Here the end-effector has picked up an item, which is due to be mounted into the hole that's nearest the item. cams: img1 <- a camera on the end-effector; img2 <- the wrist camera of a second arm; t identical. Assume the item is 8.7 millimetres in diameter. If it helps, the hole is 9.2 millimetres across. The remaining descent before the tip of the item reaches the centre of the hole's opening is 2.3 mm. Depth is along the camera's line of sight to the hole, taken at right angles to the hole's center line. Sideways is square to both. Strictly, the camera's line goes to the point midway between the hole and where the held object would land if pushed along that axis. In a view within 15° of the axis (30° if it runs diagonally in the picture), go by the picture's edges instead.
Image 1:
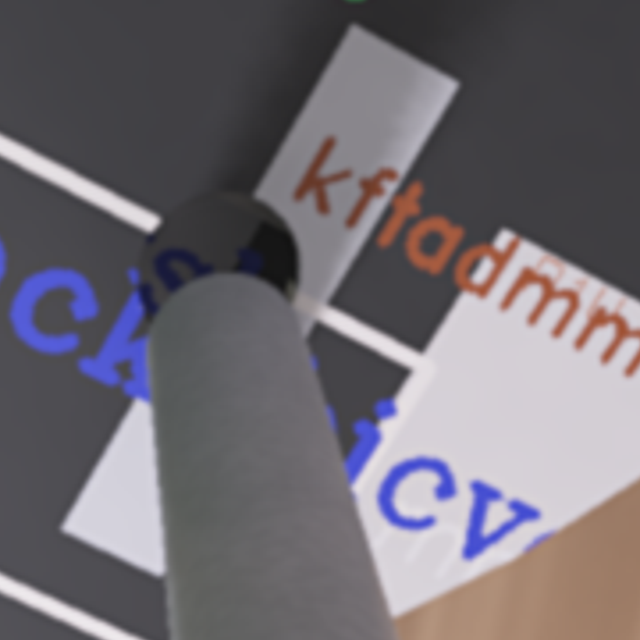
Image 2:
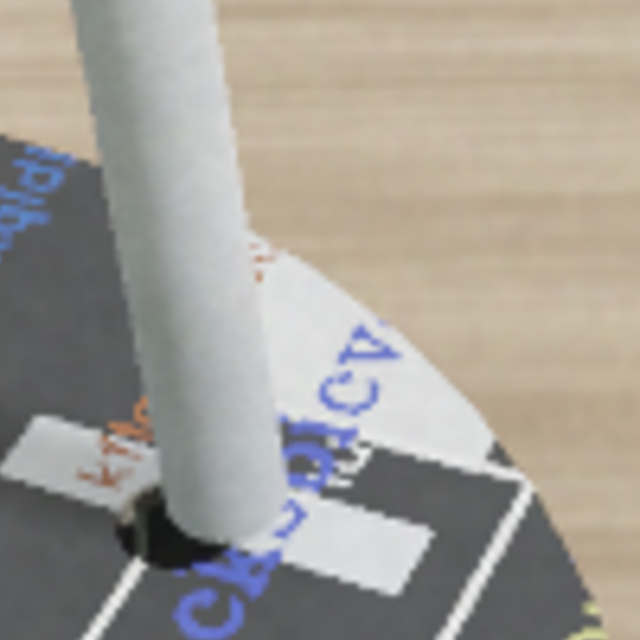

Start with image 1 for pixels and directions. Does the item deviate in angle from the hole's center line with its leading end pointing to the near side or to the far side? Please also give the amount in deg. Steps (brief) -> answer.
Leading end at (224, 352)
30 mm back along its center line: (261, 537)
If it were straight, that would be at (316, 570)
The difference has a component of 51.9 px to the near side
At about 20.46 px/mm, that's 51.9 / 20.46 = 2.5 mm
Its tail end leans asin(2.5 / 30) = 5° that way, so its leading end points to the far side
Final answer: far side, 5 deg

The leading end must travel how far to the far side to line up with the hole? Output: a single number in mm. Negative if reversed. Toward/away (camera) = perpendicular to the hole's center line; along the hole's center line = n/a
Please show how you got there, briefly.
Image 1: leading end at (224, 352), hole at (218, 274)
Image 2: leading end at (226, 494), hole at (177, 523)
Let g be the gap along the axis, d the offset away from image 1's camera, and s the offset to the right in image 1
s ≈ -1.4 mm
In image 1 it looks 3.9 mm out along the axis: 0.32 g + 0.95 d + 0.02 s = 3.9
In image 2 it looks 1.7 mm out along the axis: 0.71 g + 0.28 d + 0.65 s = 1.7
Solving: g = 2.4 mm, d = 3.3 mm
Final answer: -3.3
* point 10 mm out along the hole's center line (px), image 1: (244, 331)
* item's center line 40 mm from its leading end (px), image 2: (155, 85)
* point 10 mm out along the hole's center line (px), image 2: (167, 421)
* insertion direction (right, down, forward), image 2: [0.12, 0.80, 0.59]
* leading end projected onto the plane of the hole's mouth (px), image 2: (228, 517)
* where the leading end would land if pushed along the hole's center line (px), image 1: (219, 339)

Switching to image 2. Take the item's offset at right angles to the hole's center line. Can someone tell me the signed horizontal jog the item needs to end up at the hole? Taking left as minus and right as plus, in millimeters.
-3.7 mm

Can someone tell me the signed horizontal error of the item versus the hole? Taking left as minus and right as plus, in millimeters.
+3.7 mm

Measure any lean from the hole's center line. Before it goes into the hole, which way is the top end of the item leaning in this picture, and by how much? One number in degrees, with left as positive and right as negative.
3°
